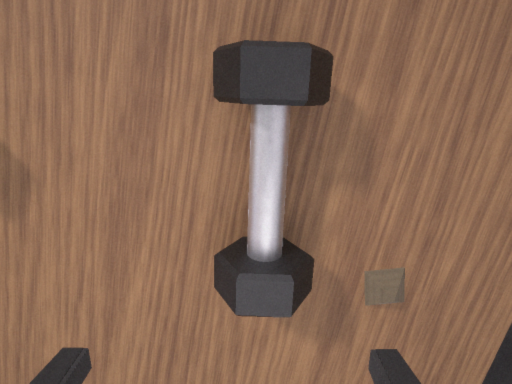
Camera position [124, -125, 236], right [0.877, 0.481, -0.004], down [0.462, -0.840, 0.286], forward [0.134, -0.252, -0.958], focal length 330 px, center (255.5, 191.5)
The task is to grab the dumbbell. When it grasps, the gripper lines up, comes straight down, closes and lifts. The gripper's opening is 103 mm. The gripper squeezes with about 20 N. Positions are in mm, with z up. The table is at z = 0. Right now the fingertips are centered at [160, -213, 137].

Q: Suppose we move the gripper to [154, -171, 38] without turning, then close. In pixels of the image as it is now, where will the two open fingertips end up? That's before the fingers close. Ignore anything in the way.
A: [182, 185] and [347, 185]

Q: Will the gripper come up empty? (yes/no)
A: yes

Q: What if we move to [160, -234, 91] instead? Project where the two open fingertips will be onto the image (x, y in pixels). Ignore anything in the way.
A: [119, 318] and [316, 319]

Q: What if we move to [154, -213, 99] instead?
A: [116, 291] and [331, 292]

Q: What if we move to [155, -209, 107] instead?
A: [115, 295] and [342, 296]

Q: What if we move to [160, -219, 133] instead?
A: [90, 362] and [356, 363]
